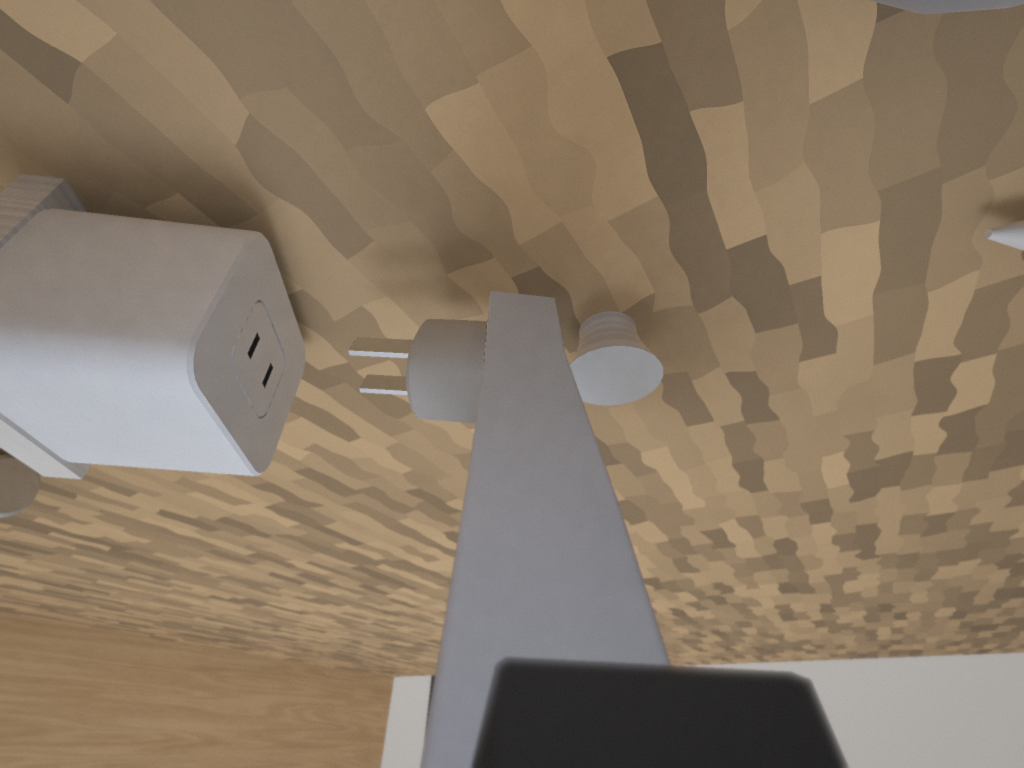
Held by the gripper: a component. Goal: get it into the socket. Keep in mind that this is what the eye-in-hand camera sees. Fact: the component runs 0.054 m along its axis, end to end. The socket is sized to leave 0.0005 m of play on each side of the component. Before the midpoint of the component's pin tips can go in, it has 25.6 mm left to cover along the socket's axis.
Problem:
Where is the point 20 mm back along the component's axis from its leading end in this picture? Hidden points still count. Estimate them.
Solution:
[428, 368]

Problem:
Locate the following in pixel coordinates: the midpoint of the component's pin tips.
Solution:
[357, 365]

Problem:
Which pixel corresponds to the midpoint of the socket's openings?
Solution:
[261, 361]

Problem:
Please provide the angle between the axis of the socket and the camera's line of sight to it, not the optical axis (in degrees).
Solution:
67°

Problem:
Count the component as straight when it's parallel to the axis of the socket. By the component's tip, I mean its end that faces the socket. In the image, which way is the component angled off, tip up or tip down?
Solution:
Tip down

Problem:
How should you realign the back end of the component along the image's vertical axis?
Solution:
Tilt it down

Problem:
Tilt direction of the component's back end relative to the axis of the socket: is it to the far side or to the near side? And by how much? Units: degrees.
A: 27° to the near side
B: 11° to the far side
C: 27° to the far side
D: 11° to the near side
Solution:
D

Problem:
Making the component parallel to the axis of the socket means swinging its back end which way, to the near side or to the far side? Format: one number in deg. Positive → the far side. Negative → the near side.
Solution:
+11

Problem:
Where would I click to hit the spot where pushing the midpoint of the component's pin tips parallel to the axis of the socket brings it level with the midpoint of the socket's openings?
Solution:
[261, 356]

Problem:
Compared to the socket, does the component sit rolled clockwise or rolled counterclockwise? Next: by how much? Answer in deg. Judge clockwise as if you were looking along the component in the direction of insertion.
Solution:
clockwise, 14°

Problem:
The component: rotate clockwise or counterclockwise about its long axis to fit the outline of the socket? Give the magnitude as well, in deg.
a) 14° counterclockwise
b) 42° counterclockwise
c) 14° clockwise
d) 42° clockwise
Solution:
a

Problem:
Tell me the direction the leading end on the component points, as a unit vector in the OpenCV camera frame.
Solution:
[-0.99, -0.06, 0.12]
